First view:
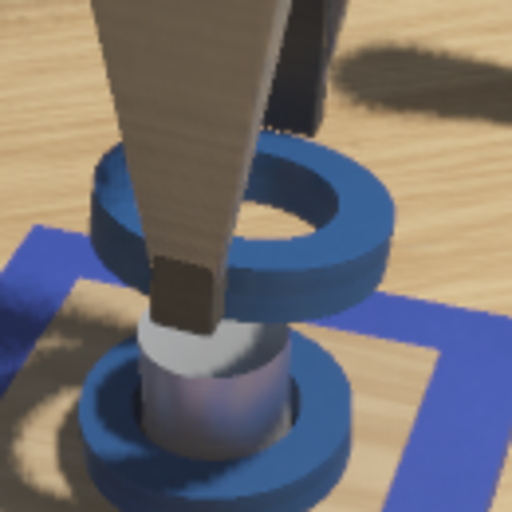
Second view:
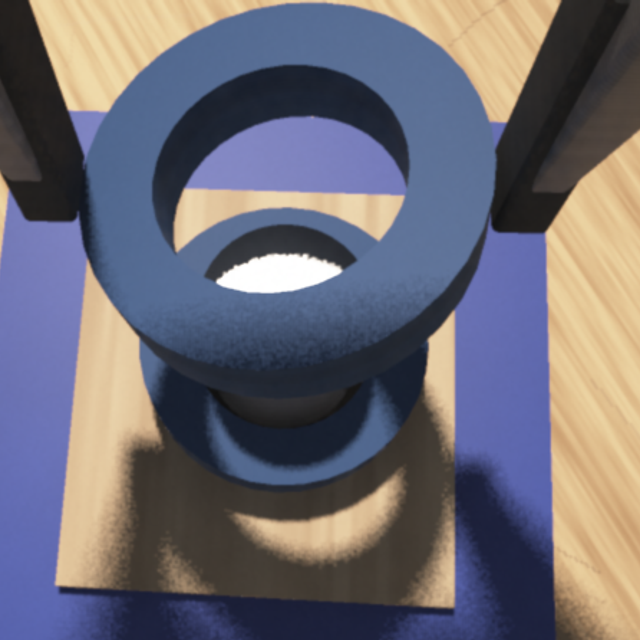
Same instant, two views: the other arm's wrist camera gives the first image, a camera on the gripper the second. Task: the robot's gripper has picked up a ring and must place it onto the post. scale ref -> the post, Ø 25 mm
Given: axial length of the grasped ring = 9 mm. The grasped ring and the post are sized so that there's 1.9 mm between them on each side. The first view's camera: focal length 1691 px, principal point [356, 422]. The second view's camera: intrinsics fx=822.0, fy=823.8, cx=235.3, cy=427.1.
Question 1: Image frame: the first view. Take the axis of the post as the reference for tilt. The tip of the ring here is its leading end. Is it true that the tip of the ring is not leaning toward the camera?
No
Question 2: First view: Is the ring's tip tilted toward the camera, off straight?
Yes.
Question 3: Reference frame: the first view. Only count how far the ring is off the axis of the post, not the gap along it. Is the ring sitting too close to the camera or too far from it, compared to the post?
Too close
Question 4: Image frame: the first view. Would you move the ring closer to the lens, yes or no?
No
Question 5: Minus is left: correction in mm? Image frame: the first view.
-4.4 mm
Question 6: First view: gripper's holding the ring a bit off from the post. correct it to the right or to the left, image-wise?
to the left
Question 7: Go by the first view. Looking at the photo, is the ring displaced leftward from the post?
No
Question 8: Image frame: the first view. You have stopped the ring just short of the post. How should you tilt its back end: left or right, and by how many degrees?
Left, 8°
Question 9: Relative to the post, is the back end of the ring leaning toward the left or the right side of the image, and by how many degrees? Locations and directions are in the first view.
Toward the right side, 8 degrees
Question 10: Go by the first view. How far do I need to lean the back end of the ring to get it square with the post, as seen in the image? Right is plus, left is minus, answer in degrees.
-8°
